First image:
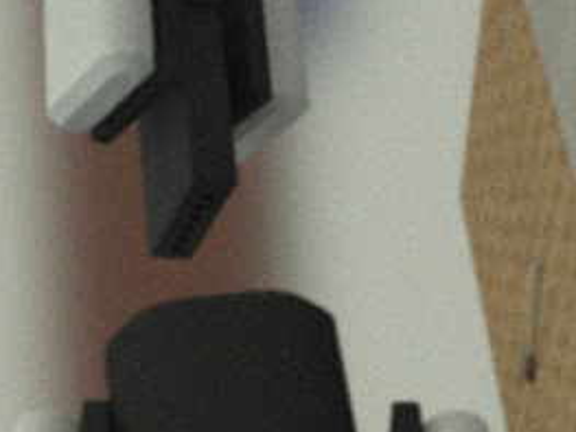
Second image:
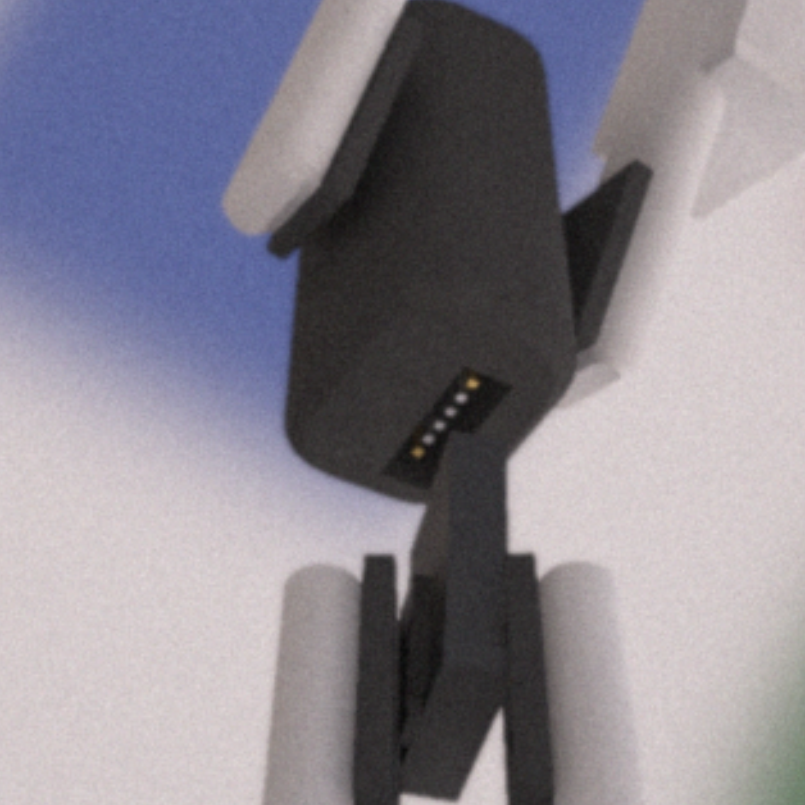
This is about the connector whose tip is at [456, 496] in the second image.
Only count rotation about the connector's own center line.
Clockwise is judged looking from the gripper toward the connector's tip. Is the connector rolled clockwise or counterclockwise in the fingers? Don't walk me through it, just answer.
Clockwise
